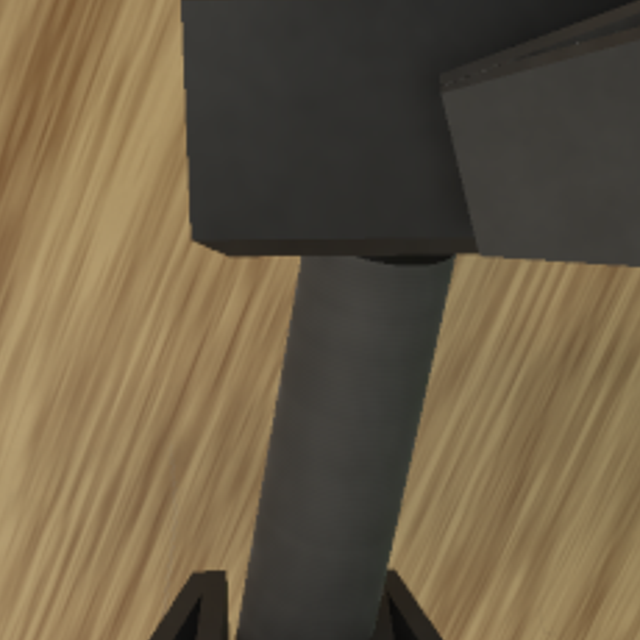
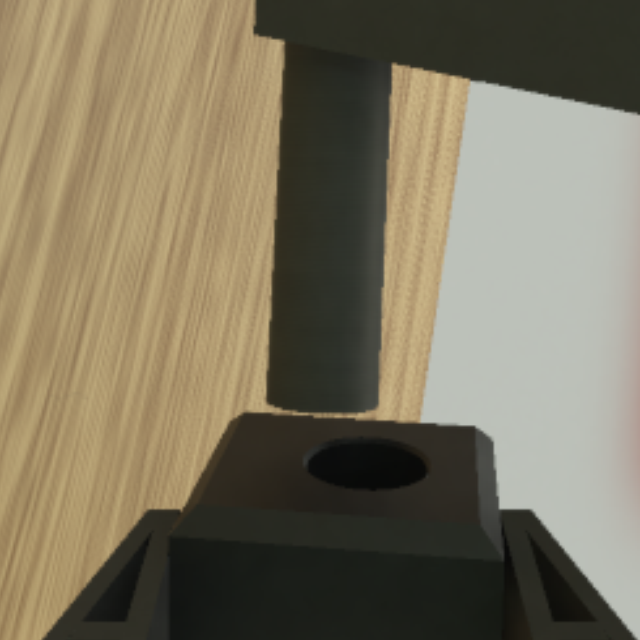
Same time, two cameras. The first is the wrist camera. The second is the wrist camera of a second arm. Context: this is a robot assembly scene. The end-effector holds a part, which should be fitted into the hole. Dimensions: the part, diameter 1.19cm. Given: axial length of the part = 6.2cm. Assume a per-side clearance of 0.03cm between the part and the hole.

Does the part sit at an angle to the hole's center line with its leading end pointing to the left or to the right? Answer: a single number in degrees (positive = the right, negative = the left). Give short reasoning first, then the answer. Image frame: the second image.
Leading end at (322, 402)
30 mm back along its center line: (335, 118)
If it were straight, that would be at (329, 119)
The difference has a component of 5.1 px to the right
At about 9.4 px/mm, that's 5.1 / 9.4 = 0.5 mm
Its back end leans asin(0.5 / 30) = 1° that way, so its leading end points to the left
Answer: -1
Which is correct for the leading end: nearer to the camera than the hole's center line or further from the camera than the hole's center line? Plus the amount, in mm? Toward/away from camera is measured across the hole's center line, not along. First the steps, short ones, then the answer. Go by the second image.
The second image: leading end at (322, 402), hole at (367, 462)
The first image: leading end at (382, 231), hole at (399, 187)
Let g be the gap along the axis, d the offset away from the second image's camera, and s the offset to the right in the second image
s ≈ -4.9 mm
In the second image it looks 5.7 mm out along the axis: 0.92 g + 0.39 d + 0.01 s = 5.7
In the first image it looks -1.3 mm across the axis (right is positive): -1.0 d + 0.01 s = -1.3
Solving: g = 5.7 mm, d = 1.3 mm
Answer: 1.3 mm further
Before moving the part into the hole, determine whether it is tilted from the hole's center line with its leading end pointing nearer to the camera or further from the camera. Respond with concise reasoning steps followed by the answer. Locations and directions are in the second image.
If it were straight, the part would be seen about 70° from end-on
It's seen about 79° from end-on
Its back end leans 79 - 70 = 9° further from the camera, so its leading end points nearer to the camera
Answer: nearer
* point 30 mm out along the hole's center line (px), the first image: (392, 531)
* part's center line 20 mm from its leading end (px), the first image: (340, 448)
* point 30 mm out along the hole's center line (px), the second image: (375, 177)
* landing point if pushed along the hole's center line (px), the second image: (320, 456)
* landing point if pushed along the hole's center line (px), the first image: (383, 162)
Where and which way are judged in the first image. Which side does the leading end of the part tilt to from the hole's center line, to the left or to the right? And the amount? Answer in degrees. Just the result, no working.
9° right
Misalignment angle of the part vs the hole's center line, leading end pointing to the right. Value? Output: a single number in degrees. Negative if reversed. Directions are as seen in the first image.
9
